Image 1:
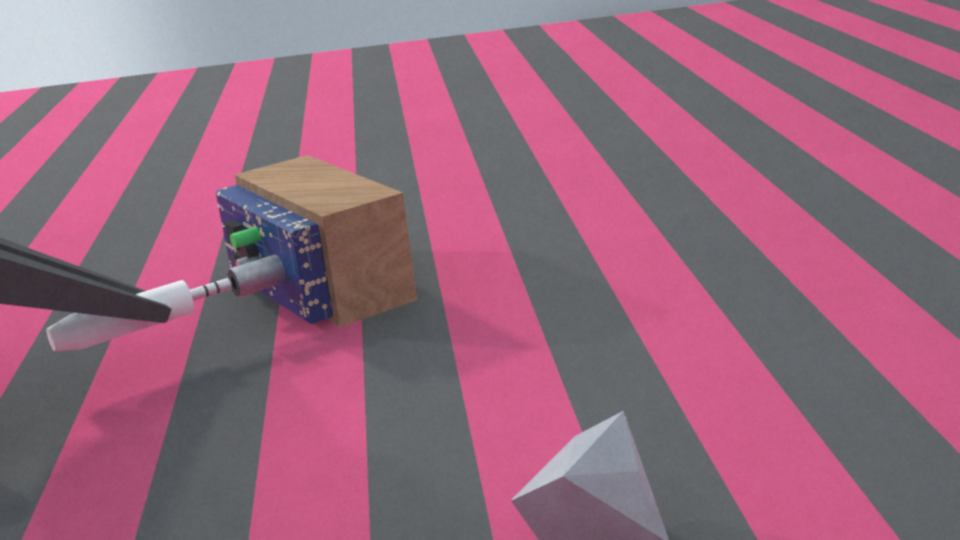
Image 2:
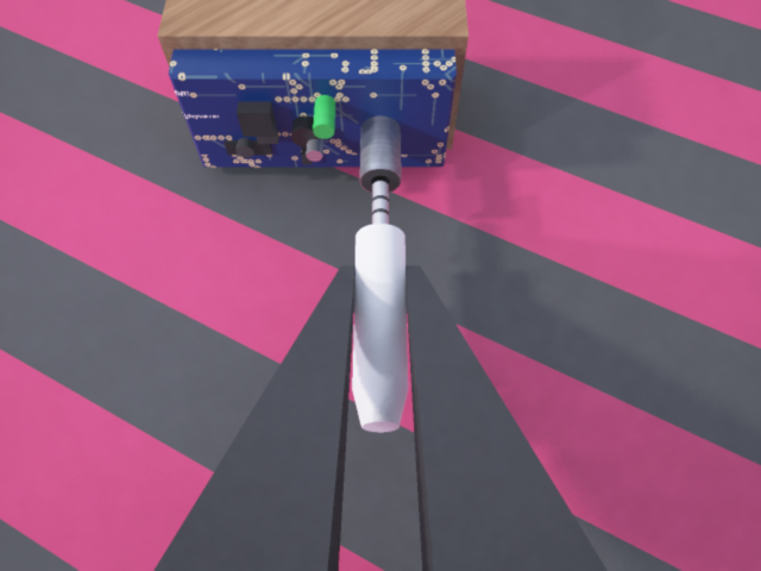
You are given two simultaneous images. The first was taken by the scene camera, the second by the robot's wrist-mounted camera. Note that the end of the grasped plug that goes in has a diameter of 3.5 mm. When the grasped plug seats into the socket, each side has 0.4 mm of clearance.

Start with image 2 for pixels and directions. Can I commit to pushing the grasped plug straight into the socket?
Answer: Yes. It's lined up and straight, so push it straight in.
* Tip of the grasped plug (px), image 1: (230,283)
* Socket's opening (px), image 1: (233,283)
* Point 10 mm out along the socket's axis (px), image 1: (203,292)
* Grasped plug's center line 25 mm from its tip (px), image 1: (151,308)
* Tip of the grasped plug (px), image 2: (380,184)
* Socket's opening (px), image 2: (380,181)
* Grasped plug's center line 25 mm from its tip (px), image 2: (380,283)
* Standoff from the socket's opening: 1.0 mm
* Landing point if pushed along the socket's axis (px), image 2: (380,180)
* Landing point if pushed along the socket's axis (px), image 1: (233,282)
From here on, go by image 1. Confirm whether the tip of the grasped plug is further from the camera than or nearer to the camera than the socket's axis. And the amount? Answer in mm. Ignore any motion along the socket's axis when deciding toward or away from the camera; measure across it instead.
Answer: 0.1 mm nearer
